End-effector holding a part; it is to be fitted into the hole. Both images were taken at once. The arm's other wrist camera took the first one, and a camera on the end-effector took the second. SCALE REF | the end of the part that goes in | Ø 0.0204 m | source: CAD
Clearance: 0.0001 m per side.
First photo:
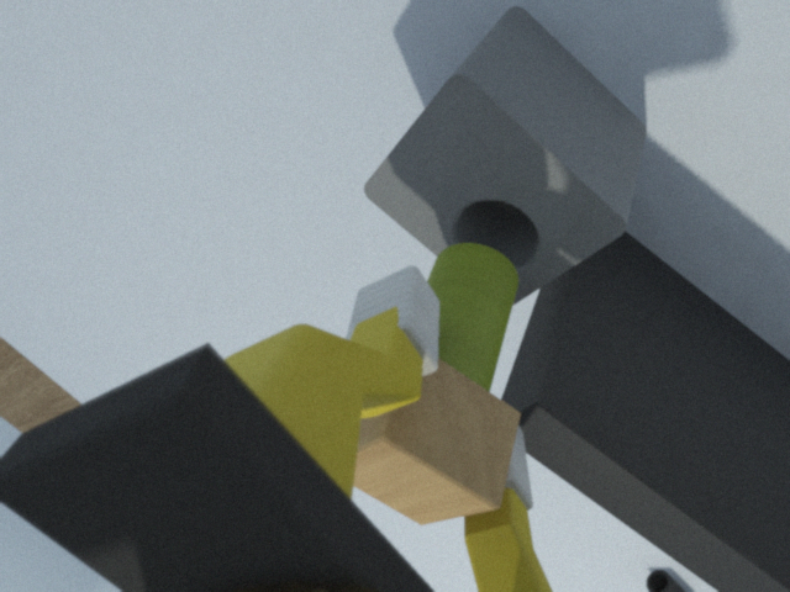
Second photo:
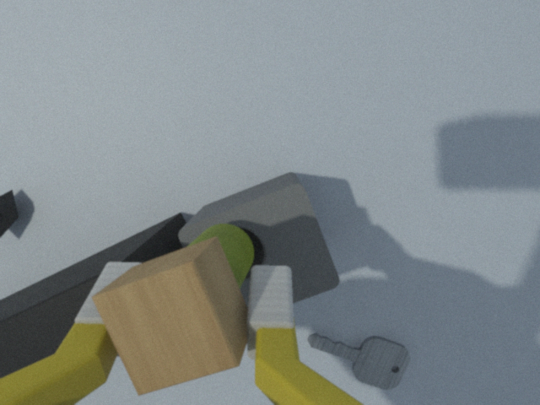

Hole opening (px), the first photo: [495, 238]
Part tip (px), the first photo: [475, 275]
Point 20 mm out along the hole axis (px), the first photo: [470, 290]
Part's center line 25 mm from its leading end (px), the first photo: [447, 357]
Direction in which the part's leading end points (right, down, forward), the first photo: [0.32, -0.72, 0.61]
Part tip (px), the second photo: [225, 252]
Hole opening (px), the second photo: [236, 254]
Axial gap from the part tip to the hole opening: 9.4 mm
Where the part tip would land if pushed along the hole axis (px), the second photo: [228, 244]
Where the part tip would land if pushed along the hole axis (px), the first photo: [486, 251]
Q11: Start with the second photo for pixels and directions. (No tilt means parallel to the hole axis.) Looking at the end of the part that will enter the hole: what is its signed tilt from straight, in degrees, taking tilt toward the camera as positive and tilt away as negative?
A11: 3°
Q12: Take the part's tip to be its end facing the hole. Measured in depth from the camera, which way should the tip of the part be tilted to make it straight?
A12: Away from the camera
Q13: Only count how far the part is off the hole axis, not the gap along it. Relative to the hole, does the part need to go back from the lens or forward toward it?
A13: Back from the lens, 2.7 mm.
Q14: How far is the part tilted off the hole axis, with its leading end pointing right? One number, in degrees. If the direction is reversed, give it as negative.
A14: 6
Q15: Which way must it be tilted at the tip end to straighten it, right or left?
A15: left
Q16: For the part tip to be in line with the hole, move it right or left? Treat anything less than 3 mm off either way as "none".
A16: Right
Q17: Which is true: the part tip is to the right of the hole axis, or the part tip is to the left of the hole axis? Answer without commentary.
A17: Left
